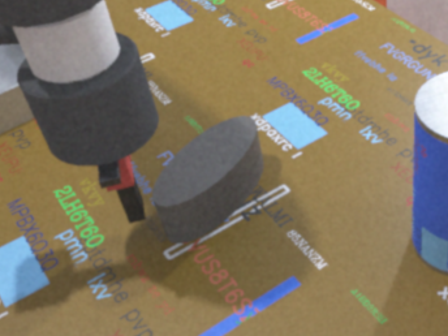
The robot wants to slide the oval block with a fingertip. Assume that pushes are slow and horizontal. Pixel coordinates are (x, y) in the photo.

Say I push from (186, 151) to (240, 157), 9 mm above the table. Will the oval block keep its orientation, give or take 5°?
No.
